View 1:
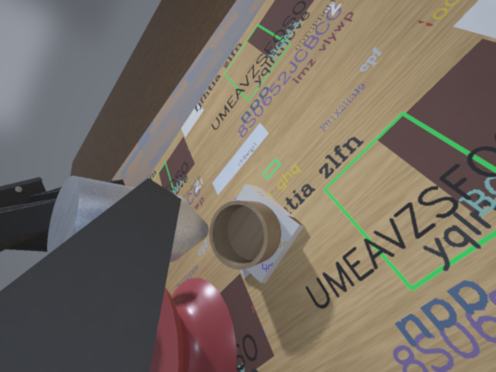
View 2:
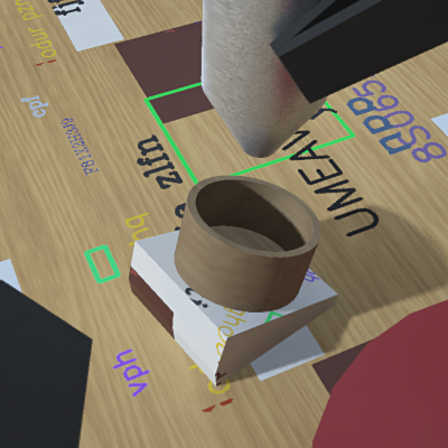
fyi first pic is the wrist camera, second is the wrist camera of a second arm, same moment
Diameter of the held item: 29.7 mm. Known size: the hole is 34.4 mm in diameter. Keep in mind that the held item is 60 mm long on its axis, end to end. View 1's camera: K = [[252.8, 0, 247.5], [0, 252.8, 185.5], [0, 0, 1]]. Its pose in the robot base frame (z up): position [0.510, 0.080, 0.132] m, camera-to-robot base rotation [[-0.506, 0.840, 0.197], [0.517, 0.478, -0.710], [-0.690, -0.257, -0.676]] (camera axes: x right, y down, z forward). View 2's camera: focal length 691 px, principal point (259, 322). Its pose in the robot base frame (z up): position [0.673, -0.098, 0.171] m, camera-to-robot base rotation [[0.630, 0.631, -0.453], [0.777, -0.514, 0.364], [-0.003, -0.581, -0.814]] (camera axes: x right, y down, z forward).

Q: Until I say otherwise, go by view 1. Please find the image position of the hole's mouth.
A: (236, 234)

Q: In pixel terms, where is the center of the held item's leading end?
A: (202, 230)

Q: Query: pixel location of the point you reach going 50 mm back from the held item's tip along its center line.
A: (94, 221)

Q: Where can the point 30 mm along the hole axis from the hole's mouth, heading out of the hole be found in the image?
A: (203, 240)

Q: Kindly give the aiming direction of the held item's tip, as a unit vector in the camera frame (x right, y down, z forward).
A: [0.65, 0.19, 0.73]

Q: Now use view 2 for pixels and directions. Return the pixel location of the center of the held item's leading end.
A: (258, 146)

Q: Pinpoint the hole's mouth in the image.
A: (255, 213)

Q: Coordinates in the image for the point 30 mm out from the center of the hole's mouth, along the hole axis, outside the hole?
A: (285, 116)

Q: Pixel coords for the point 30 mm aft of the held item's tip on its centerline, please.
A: (270, 34)

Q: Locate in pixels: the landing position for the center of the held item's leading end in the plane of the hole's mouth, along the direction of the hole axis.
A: (237, 220)

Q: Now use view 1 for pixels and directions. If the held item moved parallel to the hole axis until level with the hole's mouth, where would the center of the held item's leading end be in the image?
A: (227, 227)

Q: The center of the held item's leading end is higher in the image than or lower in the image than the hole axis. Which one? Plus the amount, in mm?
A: Higher, 4.7 mm

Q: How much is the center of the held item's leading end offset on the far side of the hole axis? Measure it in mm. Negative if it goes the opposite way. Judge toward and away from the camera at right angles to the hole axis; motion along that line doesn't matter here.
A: 5.7

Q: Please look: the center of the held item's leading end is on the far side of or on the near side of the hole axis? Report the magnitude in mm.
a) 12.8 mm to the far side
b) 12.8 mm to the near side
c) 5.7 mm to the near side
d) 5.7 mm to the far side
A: d

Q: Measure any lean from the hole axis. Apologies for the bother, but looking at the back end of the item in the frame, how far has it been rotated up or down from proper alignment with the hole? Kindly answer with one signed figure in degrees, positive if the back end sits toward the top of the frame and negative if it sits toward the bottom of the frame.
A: +9°

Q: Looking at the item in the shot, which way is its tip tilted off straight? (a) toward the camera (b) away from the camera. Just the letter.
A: a

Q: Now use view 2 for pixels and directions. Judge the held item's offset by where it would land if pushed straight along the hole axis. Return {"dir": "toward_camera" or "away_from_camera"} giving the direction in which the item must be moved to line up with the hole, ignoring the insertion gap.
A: {"dir": "away_from_camera"}

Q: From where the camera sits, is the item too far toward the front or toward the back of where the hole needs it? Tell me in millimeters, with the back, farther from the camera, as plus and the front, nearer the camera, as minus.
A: -6.0 mm
